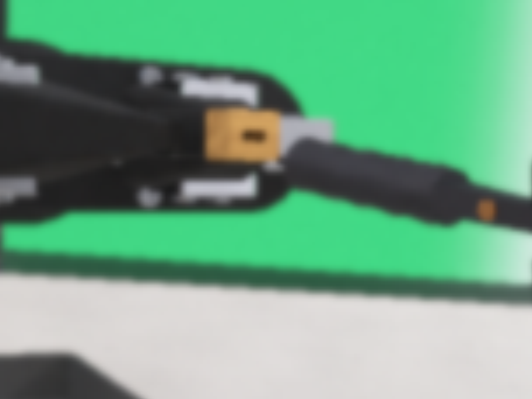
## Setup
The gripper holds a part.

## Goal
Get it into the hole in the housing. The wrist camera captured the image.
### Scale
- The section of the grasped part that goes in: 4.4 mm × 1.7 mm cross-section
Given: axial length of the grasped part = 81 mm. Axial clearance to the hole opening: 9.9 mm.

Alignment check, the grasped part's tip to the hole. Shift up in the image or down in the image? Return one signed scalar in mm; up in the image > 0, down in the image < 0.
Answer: 3.7
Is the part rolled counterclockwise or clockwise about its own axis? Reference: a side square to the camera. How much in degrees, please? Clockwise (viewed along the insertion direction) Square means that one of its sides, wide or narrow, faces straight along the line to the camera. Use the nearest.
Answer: Can't tell exactly from this view: somewhere between 19° clockwise and 17° counterclockwise. A closer look or another angle would help.
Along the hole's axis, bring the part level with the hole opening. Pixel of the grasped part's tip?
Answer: [249, 158]
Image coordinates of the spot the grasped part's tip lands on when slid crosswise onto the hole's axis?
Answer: [292, 136]
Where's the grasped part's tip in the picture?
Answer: [287, 160]
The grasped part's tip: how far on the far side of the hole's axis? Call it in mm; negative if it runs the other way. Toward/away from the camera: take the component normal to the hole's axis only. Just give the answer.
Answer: -1.0
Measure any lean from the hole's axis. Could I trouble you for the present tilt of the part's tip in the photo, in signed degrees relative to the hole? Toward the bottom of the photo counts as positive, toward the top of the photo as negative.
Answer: -6°
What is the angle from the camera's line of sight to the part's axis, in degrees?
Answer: 38°
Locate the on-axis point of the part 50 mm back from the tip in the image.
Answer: [529, 215]
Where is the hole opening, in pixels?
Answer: [254, 136]
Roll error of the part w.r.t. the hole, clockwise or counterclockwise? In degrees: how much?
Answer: Unclear from this view: probably between 14° clockwise and 23° counterclockwise. A closer look or another angle would help.
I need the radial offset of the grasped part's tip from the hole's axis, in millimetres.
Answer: 3.8 mm
